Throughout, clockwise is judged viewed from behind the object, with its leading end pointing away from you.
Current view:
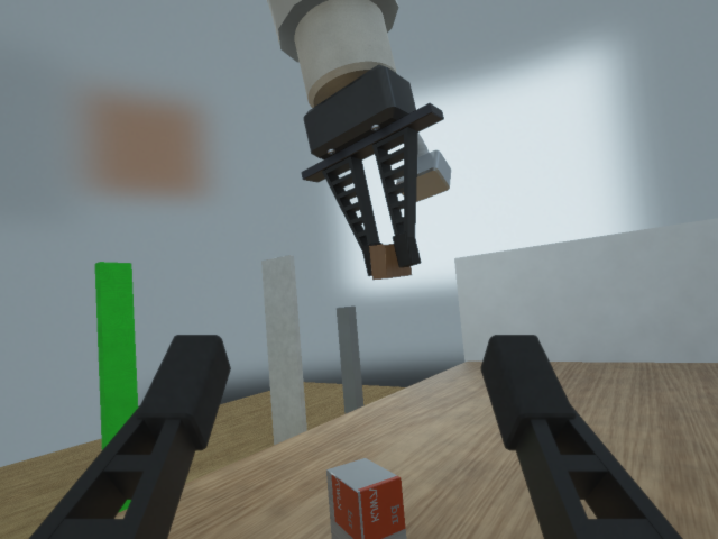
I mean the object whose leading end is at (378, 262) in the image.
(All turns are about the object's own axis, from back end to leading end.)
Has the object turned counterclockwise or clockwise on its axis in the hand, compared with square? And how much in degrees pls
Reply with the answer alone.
9° counterclockwise
